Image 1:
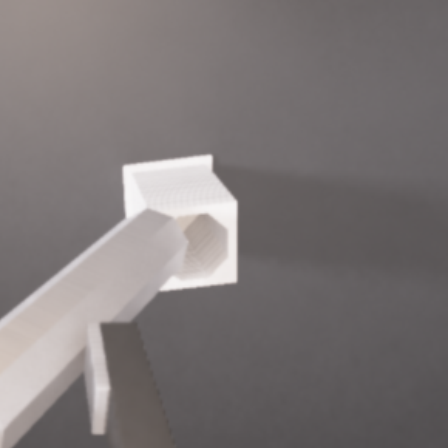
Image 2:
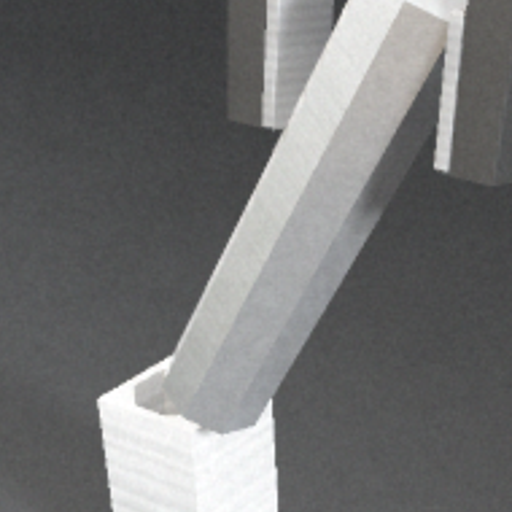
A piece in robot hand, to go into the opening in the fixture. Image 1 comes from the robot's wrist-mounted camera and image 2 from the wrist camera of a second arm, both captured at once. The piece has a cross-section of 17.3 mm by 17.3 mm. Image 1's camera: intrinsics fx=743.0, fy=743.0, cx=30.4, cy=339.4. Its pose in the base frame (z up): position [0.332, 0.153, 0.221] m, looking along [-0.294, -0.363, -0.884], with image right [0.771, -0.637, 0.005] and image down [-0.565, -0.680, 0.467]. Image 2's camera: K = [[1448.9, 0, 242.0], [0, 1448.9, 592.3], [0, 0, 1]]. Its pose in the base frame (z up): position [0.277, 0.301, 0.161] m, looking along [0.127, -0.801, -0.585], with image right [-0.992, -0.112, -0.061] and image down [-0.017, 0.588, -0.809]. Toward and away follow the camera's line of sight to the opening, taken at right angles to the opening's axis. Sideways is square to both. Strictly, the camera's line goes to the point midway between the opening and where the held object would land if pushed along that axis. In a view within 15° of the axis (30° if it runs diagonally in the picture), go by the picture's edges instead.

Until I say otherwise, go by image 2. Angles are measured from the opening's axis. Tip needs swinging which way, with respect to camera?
Toward the camera.

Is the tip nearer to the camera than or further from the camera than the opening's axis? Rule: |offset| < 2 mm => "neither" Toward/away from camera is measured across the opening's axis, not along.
Nearer

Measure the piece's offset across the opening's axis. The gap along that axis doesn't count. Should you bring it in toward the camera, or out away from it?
Out away from it

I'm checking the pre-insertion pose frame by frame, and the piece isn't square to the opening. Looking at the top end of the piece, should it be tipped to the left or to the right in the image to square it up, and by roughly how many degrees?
To the left, about 23°
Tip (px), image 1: [153, 242]
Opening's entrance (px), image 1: [193, 247]
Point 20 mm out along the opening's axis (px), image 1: [210, 277]
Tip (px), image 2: [213, 391]
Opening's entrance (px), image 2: [184, 390]
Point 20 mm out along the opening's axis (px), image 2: [174, 286]
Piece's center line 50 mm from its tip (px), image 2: [331, 175]
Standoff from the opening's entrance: 5.0 mm
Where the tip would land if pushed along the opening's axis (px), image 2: [215, 417]
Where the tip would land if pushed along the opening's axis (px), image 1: [150, 236]
